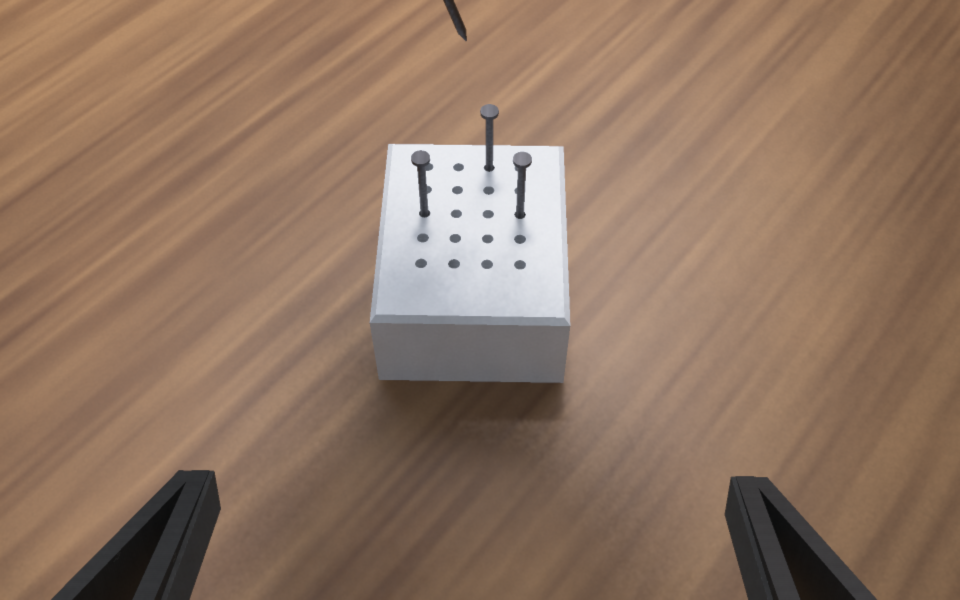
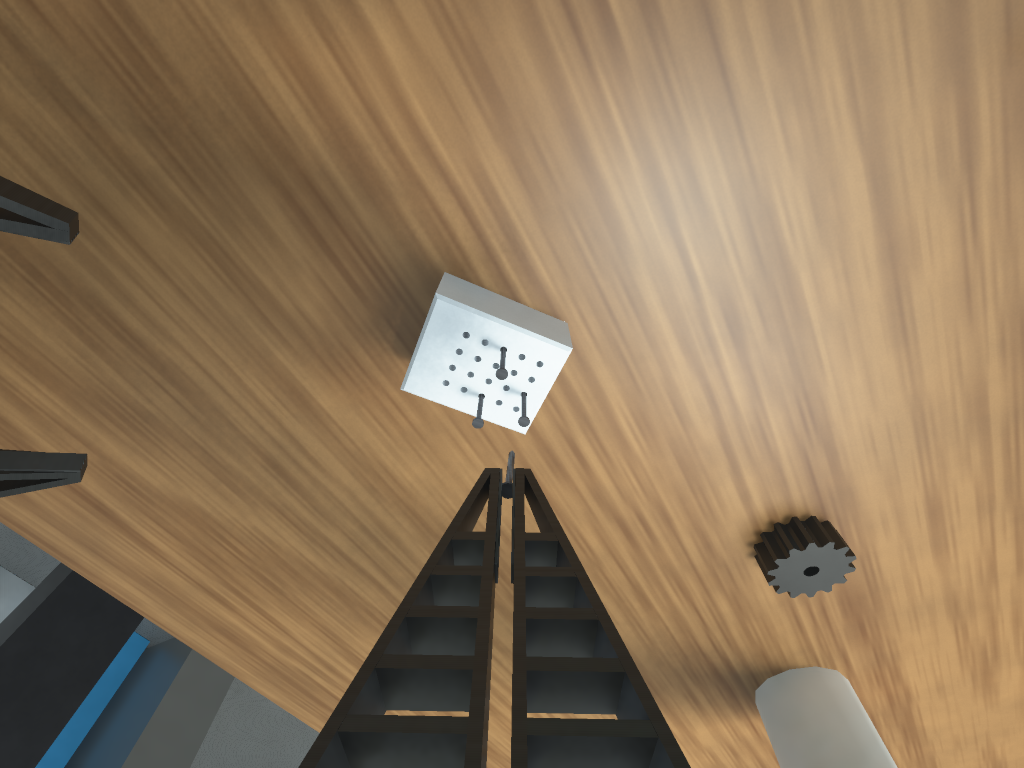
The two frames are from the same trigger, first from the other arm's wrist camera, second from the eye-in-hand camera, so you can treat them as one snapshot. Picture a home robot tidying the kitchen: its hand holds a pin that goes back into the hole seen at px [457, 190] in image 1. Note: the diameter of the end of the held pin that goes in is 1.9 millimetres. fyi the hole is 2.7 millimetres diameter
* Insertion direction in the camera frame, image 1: [0.00, 0.59, 0.81]
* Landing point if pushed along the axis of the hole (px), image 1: [468, 186]
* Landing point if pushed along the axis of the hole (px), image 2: [514, 379]
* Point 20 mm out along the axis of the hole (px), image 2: [513, 401]
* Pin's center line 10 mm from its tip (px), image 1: [451, 6]
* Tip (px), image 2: [512, 450]
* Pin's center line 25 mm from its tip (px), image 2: [508, 485]
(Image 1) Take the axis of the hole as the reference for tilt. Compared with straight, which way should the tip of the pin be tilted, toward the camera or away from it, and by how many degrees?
Toward the camera, 8°
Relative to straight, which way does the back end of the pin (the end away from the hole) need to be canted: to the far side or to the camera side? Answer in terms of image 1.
Far side
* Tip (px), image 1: [466, 40]
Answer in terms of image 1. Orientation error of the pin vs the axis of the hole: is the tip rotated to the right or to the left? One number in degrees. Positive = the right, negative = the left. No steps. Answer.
16
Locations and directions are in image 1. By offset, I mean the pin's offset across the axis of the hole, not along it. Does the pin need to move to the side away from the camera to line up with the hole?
No
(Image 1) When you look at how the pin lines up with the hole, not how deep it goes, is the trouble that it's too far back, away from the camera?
Yes
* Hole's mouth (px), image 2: [513, 372]
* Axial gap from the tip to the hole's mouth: 43.8 mm
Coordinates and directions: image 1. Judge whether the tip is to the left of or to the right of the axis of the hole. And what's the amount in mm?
Right, 2.7 mm
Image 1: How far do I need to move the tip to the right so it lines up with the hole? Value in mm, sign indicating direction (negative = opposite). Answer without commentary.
-2.7
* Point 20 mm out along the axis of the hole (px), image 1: [455, 129]
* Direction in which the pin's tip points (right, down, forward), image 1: [0.28, 0.45, 0.85]
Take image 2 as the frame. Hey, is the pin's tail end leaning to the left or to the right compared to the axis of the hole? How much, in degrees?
Left, 2°
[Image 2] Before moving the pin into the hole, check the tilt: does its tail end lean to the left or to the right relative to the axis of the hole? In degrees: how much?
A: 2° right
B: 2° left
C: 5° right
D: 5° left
B
